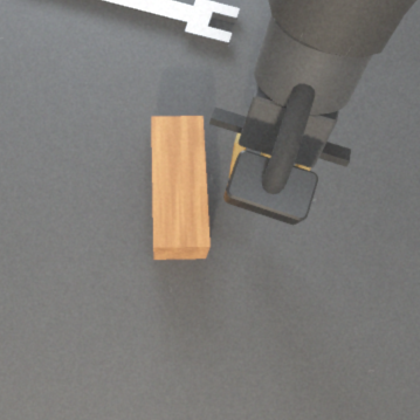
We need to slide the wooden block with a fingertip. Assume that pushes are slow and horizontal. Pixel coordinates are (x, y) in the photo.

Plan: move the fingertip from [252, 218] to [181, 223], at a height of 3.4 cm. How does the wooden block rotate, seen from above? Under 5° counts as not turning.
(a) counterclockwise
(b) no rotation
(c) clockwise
c

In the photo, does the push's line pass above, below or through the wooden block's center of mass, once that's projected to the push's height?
Below it

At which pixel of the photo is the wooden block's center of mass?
[178, 187]

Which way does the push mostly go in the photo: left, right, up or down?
left
